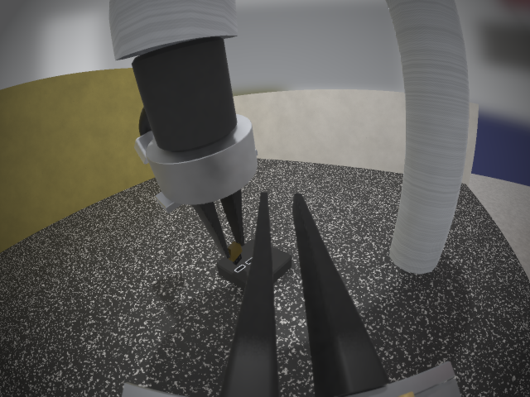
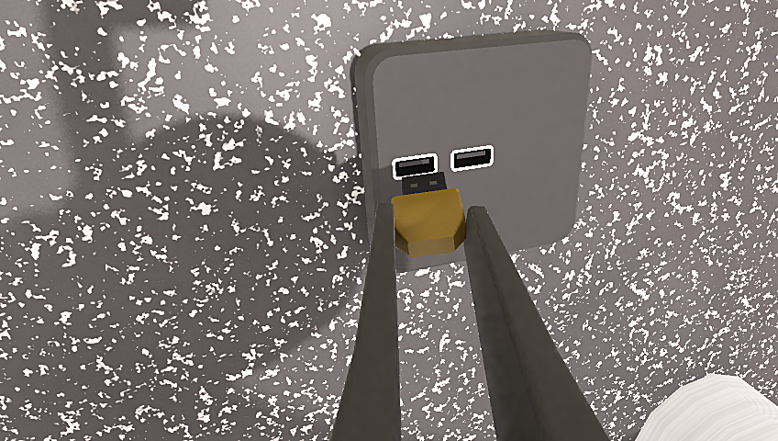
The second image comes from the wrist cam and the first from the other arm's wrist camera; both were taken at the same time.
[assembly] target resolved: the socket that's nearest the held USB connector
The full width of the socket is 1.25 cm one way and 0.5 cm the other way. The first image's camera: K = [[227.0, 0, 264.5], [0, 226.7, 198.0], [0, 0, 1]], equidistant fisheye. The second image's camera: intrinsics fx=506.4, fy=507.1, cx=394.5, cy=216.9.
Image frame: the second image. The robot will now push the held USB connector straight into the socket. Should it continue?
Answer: No. Tilt the held USB connector's back end 15° right and 11° up in the image, pivoting on its leading end. Roll it 7° clockwise, as seen from its back end. Shift the held USB connector 2 mm right. Then slide it straight in.
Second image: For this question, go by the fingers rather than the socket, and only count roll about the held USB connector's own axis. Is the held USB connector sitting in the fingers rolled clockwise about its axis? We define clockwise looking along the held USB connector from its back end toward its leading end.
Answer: no
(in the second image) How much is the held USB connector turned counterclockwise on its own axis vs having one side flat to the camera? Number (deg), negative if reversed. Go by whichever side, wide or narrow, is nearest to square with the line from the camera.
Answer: 1
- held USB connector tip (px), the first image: (237, 261)
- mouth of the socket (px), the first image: (240, 268)
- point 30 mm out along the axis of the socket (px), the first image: (236, 248)
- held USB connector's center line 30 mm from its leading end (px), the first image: (232, 245)
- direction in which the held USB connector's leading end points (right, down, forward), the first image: [0.10, 0.75, 0.66]
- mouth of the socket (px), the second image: (415, 166)
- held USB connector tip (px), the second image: (423, 180)
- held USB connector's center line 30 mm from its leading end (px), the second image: (431, 245)
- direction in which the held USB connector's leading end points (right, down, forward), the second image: [-0.01, -0.56, 0.83]
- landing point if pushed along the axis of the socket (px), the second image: (409, 167)
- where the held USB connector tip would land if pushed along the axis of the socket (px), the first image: (239, 269)
